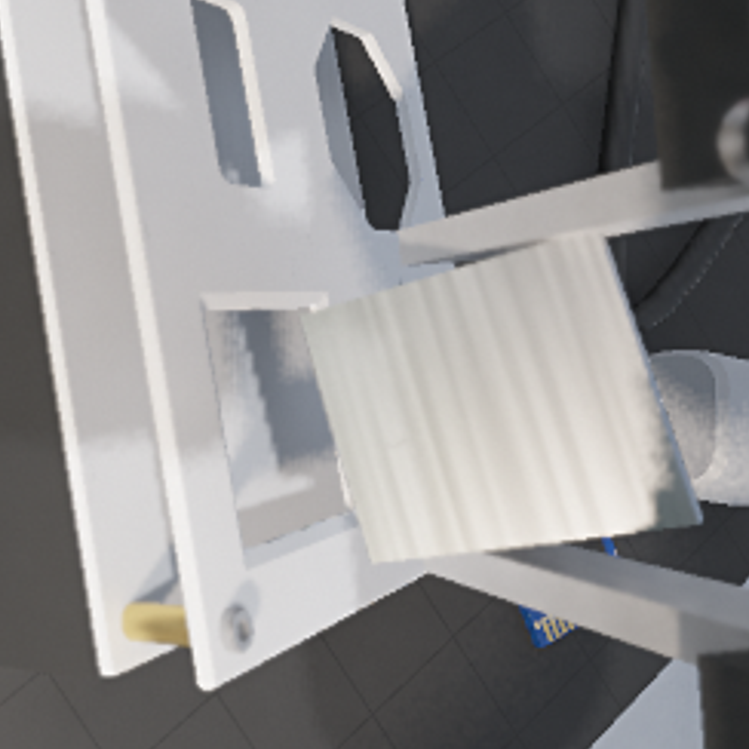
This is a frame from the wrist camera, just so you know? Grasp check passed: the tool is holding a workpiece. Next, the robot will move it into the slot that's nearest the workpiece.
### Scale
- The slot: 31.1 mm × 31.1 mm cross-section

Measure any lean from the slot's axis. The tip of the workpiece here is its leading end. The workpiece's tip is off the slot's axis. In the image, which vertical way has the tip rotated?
Down

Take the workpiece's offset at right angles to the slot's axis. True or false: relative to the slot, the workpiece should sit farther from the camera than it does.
True

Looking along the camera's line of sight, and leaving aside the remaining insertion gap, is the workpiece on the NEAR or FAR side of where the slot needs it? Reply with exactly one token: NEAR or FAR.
NEAR

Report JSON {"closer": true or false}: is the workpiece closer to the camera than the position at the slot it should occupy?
{"closer": true}

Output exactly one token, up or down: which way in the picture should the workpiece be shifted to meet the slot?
up

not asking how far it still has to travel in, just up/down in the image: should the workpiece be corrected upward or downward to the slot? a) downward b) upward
b

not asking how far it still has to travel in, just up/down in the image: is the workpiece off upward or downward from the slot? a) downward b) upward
a

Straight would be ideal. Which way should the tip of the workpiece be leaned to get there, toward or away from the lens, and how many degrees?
Away from the lens, 10°
